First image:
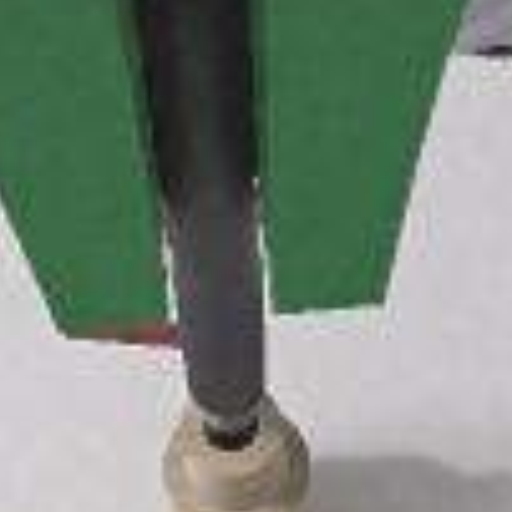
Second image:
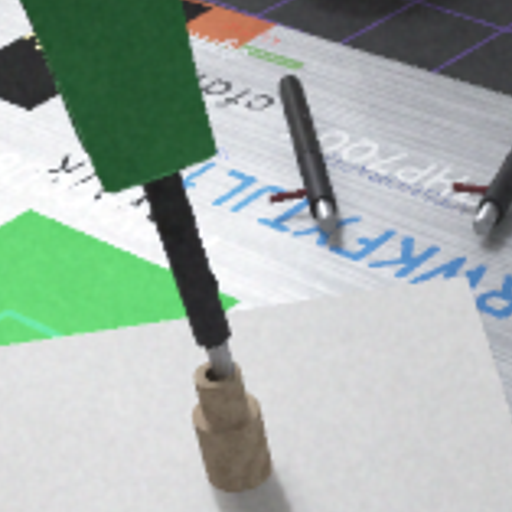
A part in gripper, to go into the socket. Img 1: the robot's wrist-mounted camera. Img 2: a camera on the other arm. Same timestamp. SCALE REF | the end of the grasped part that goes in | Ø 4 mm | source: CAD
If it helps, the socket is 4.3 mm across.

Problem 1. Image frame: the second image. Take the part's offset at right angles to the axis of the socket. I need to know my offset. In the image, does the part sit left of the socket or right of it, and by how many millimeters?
Right of it, 1.4 mm
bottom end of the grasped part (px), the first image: x=229, y=410
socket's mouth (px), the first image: x=231, y=427
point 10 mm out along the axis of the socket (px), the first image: x=224, y=372
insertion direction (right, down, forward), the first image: [0.10, 0.49, 0.87]
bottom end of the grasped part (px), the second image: x=224, y=369
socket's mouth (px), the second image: x=217, y=373
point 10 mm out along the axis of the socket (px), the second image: x=204, y=322
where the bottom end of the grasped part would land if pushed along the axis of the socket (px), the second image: x=224, y=371
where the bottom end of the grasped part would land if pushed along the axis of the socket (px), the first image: x=230, y=411
